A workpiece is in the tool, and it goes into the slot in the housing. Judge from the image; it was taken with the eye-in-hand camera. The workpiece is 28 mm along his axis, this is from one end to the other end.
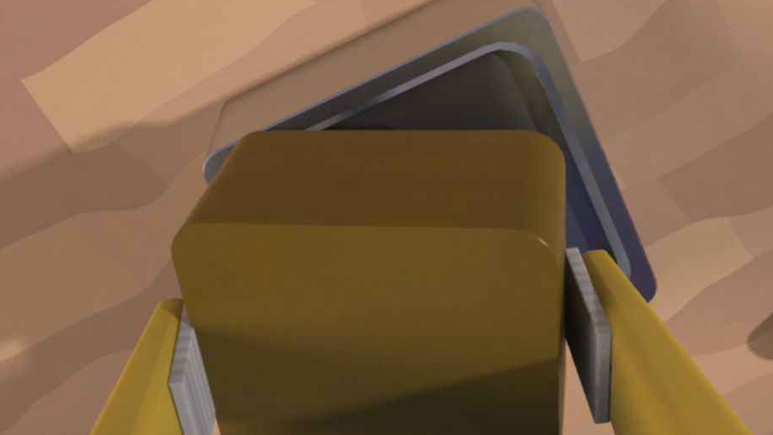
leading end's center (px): [406, 270]
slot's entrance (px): [440, 234]
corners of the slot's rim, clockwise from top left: [233, 174], [523, 40], [629, 289], [372, 395]
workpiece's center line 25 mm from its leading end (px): [377, 367]
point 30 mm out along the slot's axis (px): [455, 327]
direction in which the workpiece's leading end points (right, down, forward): [0.18, -0.55, 0.82]
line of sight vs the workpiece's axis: 37.7°
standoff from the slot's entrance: 13 mm
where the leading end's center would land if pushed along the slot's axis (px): [402, 232]
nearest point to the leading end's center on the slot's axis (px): [446, 272]
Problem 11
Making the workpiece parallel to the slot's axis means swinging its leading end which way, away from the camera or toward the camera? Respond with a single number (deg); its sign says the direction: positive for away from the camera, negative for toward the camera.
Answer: 3.4
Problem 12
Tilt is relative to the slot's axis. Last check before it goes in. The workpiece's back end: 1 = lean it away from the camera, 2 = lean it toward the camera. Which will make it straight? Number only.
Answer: 2
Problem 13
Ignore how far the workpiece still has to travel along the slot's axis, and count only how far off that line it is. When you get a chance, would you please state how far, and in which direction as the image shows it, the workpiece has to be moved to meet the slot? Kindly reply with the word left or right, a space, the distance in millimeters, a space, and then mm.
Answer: right 7 mm
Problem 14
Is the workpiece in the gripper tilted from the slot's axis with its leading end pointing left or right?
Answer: right
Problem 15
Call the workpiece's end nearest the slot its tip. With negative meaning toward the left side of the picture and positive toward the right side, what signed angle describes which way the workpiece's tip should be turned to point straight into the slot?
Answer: -13.3°
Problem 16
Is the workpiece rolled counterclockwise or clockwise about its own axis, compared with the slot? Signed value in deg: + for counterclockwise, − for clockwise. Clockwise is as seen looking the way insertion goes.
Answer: -20.2
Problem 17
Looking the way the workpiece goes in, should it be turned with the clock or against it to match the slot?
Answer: Against it
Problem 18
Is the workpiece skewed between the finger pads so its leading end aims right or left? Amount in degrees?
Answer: right, 14.4°
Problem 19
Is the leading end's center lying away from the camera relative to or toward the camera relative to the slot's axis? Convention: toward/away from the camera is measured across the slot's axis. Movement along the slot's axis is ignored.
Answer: toward
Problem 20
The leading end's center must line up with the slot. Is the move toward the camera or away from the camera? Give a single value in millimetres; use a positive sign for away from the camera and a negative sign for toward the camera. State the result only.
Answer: 1
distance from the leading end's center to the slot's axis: 7 mm
